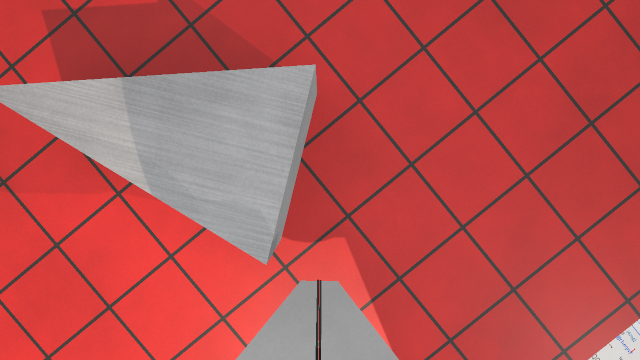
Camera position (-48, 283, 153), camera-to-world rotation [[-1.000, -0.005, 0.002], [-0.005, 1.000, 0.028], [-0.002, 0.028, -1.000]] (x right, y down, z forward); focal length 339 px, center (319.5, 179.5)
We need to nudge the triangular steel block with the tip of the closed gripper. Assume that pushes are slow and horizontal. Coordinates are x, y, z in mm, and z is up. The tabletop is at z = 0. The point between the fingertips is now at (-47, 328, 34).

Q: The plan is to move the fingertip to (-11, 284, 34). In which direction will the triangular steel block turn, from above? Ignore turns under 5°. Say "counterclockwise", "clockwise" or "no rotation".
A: clockwise

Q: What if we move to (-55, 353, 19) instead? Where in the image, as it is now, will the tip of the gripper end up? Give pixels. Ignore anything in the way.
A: (338, 344)
